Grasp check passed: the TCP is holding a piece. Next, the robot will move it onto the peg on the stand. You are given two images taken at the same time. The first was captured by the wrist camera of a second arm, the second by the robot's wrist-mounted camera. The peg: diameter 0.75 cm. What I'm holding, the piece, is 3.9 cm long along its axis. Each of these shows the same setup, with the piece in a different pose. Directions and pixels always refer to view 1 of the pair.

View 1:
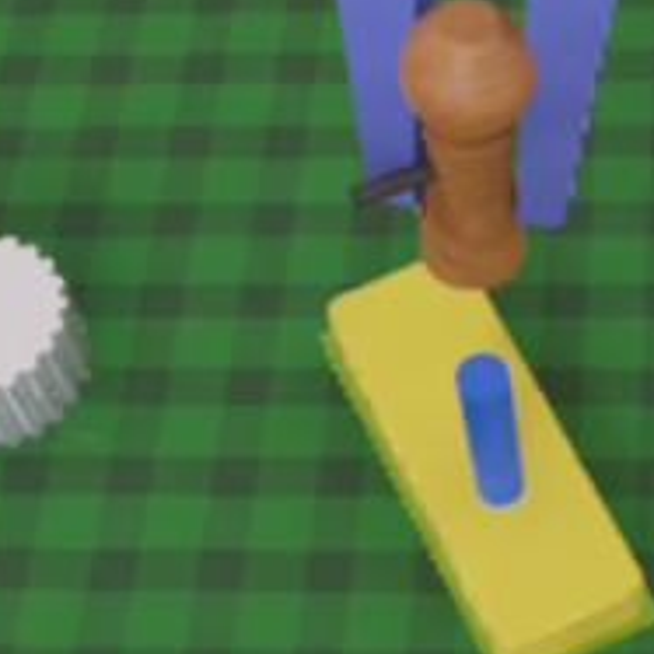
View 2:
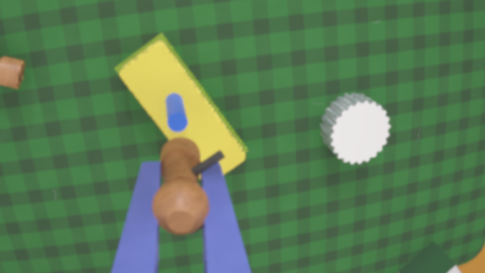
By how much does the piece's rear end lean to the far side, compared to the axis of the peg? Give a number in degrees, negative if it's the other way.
5
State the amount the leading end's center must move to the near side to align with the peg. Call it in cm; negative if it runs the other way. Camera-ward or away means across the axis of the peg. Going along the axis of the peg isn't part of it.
0.34
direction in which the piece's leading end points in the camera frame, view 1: [-0.05, 0.49, 0.87]

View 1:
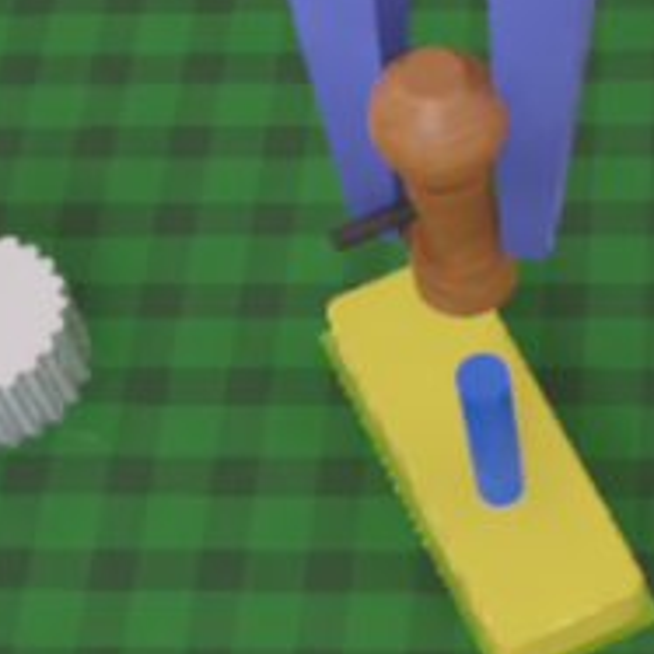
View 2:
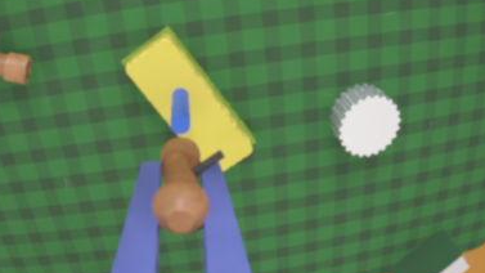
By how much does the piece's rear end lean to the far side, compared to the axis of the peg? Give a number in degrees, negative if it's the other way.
0
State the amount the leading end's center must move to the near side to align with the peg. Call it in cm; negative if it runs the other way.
0.00
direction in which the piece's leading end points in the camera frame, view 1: [0.02, 0.40, 0.91]

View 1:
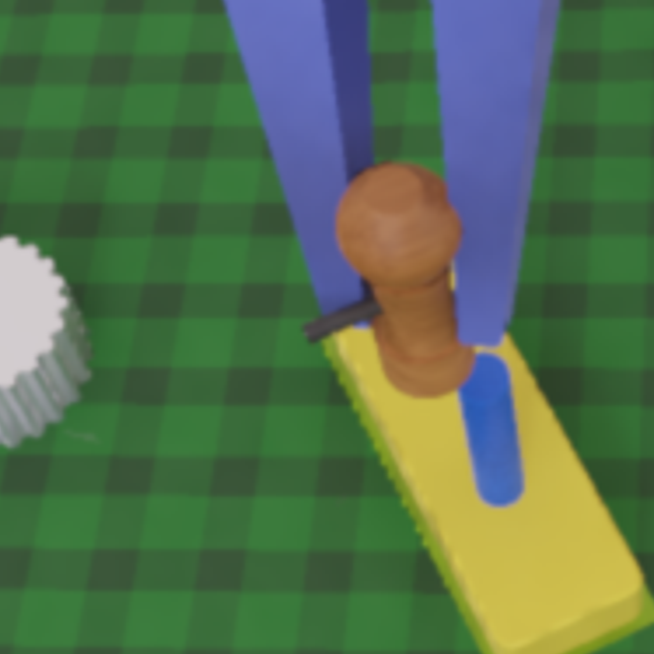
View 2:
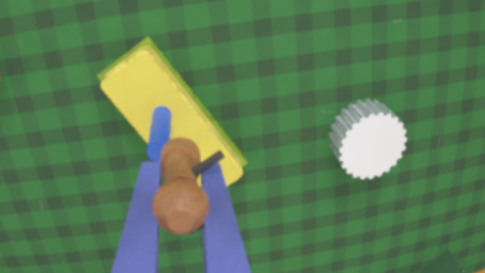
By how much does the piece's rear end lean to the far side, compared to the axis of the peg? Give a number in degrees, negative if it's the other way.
0
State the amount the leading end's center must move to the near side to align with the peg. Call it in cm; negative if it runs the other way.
0.28
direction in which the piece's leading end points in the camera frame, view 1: [0.02, 0.40, 0.91]
